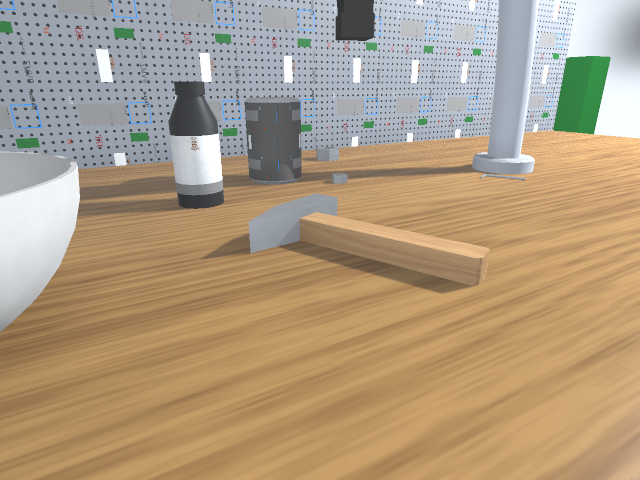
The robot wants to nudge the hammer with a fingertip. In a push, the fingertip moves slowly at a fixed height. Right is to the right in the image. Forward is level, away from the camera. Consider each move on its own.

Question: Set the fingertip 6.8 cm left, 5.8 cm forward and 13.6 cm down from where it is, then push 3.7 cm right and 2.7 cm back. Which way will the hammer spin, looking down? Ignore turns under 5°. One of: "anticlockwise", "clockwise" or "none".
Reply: none

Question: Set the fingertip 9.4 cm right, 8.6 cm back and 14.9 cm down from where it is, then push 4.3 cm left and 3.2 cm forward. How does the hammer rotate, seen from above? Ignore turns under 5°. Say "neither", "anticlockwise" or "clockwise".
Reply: neither

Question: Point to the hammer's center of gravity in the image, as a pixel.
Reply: (305, 220)

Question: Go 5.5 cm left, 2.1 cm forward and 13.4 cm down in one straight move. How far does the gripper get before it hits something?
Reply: About 14.0 cm

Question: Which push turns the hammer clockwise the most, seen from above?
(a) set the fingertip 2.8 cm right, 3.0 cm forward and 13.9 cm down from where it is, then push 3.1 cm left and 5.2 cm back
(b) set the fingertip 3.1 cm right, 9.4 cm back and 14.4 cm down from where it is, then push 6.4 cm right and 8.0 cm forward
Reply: (a)

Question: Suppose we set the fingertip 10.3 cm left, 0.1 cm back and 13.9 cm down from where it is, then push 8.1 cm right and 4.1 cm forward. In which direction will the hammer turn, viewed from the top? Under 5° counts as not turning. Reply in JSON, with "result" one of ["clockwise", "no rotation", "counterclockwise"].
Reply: {"result": "counterclockwise"}

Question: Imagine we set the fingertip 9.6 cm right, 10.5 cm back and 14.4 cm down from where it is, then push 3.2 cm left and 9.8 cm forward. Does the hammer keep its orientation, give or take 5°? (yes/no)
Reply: no

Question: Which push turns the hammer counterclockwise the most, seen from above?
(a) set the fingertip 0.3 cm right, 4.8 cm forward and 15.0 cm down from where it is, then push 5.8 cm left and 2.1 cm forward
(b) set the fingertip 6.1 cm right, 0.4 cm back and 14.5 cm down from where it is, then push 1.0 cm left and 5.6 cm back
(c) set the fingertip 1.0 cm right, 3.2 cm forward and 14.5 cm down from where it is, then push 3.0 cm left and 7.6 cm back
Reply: (a)

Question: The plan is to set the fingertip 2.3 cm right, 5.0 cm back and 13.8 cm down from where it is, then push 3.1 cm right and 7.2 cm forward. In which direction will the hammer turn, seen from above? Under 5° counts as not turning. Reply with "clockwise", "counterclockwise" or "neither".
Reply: counterclockwise

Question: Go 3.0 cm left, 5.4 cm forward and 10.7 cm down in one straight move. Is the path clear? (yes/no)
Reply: yes

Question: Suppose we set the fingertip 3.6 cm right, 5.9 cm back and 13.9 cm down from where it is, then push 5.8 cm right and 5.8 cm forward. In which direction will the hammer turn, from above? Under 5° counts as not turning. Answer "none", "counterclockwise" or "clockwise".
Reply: counterclockwise

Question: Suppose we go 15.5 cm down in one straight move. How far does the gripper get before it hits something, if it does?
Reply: About 13.5 cm
